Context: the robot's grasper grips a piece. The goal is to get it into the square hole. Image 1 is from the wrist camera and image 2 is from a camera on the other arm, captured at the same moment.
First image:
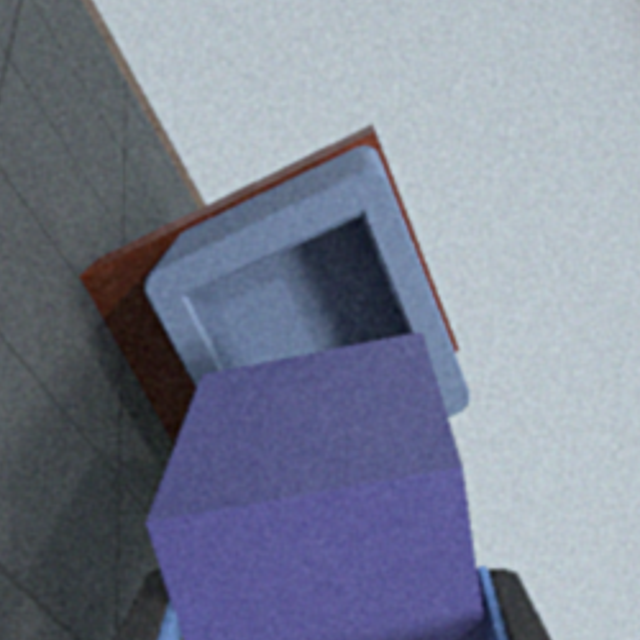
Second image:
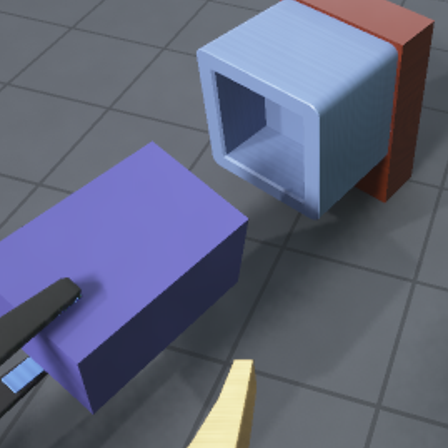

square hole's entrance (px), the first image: [312, 345]
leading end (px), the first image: [332, 455]
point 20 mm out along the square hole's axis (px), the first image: [310, 374]
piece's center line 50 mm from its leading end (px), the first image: [332, 598]
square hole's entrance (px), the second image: [259, 139]
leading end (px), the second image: [197, 215]
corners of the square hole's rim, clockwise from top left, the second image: [212, 71], [301, 118], [303, 201], [224, 156]
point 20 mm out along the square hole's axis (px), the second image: [219, 169]
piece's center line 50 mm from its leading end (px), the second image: [59, 324]
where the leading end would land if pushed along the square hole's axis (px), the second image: [280, 150]
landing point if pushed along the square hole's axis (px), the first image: [333, 385]
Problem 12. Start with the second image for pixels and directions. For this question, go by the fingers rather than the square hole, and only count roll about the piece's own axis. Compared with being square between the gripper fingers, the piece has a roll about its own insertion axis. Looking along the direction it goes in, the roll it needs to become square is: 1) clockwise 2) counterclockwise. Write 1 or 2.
1
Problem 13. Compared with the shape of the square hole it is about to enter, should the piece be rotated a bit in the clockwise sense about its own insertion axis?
No
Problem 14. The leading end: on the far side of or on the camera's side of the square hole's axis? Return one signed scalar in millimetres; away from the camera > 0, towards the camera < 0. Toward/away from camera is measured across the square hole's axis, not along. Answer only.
-6
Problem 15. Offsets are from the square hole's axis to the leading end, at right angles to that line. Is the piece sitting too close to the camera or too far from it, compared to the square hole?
Too close
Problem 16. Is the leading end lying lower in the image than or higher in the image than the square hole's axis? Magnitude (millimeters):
lower, 7 mm
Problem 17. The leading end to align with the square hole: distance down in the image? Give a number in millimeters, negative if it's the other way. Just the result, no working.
-7
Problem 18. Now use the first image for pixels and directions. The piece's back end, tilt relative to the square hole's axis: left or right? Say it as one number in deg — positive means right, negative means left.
0
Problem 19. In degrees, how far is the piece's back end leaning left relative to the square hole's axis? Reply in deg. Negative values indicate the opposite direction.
0
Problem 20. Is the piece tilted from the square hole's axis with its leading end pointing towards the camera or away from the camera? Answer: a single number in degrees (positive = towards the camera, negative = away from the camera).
0
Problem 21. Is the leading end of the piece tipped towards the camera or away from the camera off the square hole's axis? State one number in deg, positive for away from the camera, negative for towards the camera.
0
